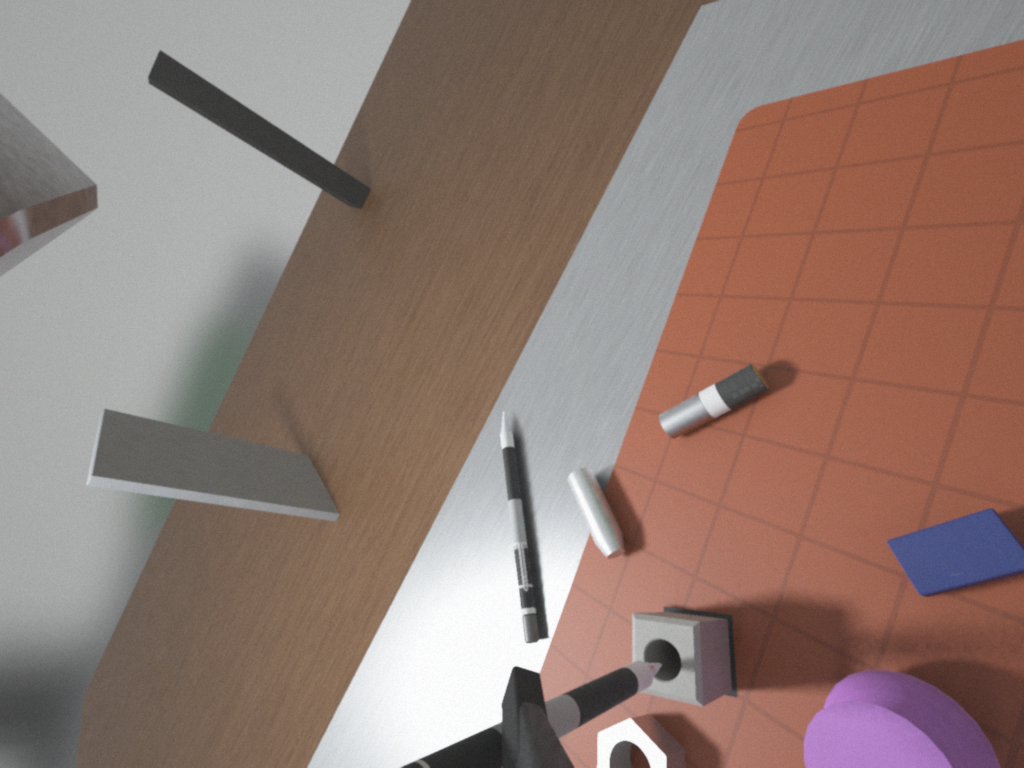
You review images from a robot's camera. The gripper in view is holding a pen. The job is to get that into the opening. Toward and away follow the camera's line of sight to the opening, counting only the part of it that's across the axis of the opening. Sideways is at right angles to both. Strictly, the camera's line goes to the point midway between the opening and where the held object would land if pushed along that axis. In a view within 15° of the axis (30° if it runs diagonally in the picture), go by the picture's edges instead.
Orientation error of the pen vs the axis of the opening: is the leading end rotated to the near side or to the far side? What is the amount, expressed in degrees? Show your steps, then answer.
Leading end at [660, 664]
50 mm back along its center line: [594, 698]
If it were straight, that would be at [601, 679]
The difference has a component of 11.2 px to the far side
At about 3.06 px/mm, that's 11.2 / 3.06 = 3.7 mm
Its tail end leans asin(3.7 / 50) = 4° that way, so its leading end points to the near side
=> Near side, 4 degrees
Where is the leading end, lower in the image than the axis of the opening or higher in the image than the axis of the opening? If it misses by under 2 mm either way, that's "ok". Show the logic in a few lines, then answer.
Leading end at [660, 664], opening at [662, 659]
Gap along the axis ≈ 0.2 mm
Pushed straight in, it lands at [660, 664]
Its miss has a component of 4.1 px toward the bottom of the picture
Scale that way ≈ 3.21 px/mm
Offset = 4.1 / 3.21 = 1.3 mm
=> ok
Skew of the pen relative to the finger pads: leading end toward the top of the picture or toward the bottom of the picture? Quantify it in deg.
0 degrees
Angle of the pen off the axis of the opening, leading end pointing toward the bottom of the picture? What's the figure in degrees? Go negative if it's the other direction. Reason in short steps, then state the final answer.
Leading end at [660, 664]
50 mm back along its center line: [594, 698]
If it were straight, that would be at [601, 679]
The difference has a component of 16.3 px toward the bottom of the picture
At about 4.09 px/mm, that's 16.3 / 4.09 = 4.0 mm
Its tail end leans asin(4.0 / 50) = 5° that way, so its leading end points toward the top of the picture
=> -5
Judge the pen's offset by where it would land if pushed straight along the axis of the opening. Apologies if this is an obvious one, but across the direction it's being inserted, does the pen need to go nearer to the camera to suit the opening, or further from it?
nearer
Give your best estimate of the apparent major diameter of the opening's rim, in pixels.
43 px
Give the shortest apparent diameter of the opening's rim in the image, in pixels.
34 px
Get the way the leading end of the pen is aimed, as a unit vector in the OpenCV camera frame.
[0.62, 0.23, 0.75]
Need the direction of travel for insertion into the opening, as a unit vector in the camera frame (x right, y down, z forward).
[0.58, 0.33, 0.74]
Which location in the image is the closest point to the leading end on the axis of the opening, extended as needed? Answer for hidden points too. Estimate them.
[662, 659]
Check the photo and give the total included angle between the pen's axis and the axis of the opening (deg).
6 degrees
